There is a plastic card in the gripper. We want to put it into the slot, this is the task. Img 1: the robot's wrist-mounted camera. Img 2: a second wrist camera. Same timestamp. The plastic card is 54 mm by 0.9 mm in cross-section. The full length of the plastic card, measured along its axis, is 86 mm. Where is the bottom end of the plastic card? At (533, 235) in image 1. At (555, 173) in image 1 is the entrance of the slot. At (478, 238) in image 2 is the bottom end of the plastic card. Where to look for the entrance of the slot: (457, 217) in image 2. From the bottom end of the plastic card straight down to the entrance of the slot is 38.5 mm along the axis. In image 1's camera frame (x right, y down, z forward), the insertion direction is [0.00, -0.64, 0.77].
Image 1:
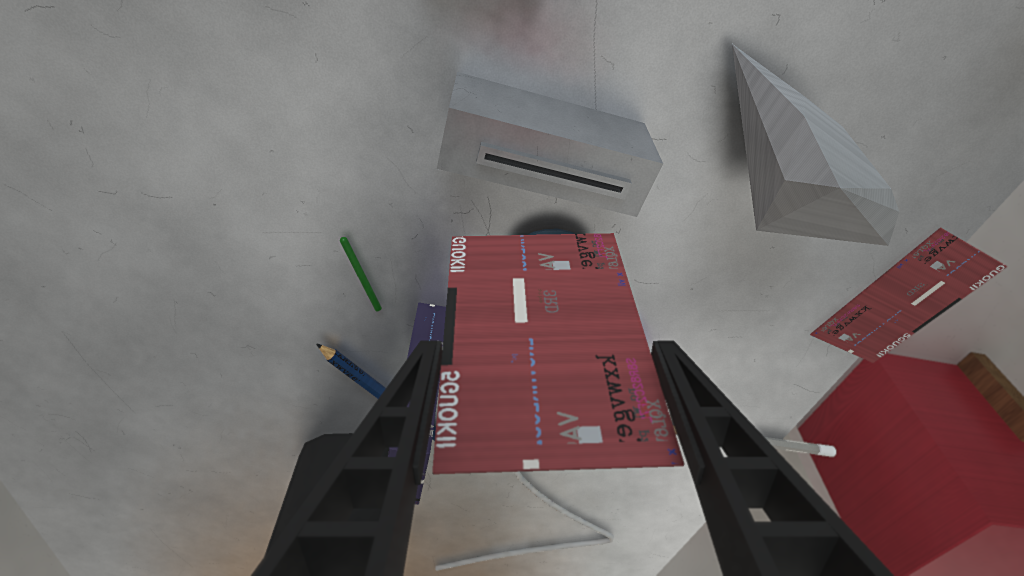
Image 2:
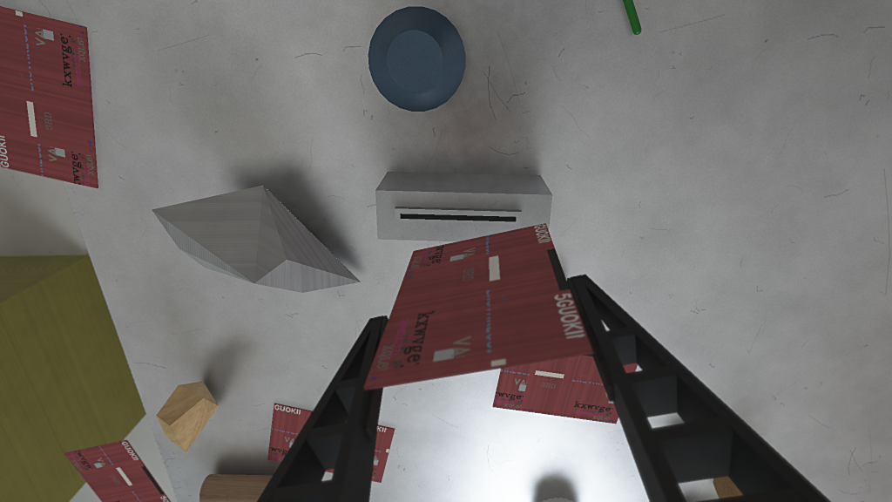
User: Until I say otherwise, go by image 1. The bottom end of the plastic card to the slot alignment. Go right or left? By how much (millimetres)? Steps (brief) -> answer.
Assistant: Leading end at (533, 235), slot at (555, 173)
Gap along the axis ≈ 38.5 mm
Pushed straight in, it lands at (530, 179)
Its miss has a component of 25.3 px left
Scale that way ≈ 2.59 px/mm
Offset = 25.3 / 2.59 = 9.8 mm
So: Right, 9.8 mm

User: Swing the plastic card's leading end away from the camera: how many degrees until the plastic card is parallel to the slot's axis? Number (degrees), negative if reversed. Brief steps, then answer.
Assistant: If it were straight, the plastic card would be seen about 35° from end-on
It's seen about 36° from end-on
Its tail end leans 36 - 35 = 1° farther from the camera, so its leading end points closer to the camera
So: 1

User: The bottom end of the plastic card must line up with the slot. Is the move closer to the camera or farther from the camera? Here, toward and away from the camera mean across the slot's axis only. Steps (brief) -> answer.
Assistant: Image 1: leading end at (533, 235), slot at (555, 173)
Image 2: leading end at (478, 238), slot at (457, 217)
Let g be the gap along the axis, d the offset away from image 1's camera, and s the offset to the right in image 1
s ≈ -9.8 mm
In image 1 it looks 19.0 mm out along the axis: 0.48 g + 0.88 d + 0.04 s = 19.0
In image 2 it looks 7.8 mm out along the axis: 0.32 g - 0.87 d + 0.37 s = 7.8
Solving: g = 38.5 mm, d = 1.0 mm
So: Closer

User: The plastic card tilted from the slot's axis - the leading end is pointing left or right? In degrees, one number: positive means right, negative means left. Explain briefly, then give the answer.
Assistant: Leading end at (533, 235)
50 mm back along its center line: (545, 345)
If it were straight, that would be at (538, 343)
The difference has a component of 6.3 px right
At about 3.8 px/mm, that's 6.3 / 3.8 = 1.7 mm
Its tail end leans asin(1.7 / 50) = 2° that way, so its leading end points left
So: -2

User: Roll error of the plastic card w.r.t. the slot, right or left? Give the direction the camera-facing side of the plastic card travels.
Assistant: Left
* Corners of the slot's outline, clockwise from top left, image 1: (485, 153), (623, 187), (620, 193), (484, 159)
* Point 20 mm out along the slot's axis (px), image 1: (558, 200)
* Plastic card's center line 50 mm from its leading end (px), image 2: (476, 297)
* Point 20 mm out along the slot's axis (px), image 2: (457, 232)
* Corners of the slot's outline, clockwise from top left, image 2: (400, 213), (516, 216), (515, 221), (400, 218)
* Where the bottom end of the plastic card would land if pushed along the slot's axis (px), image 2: (476, 208)
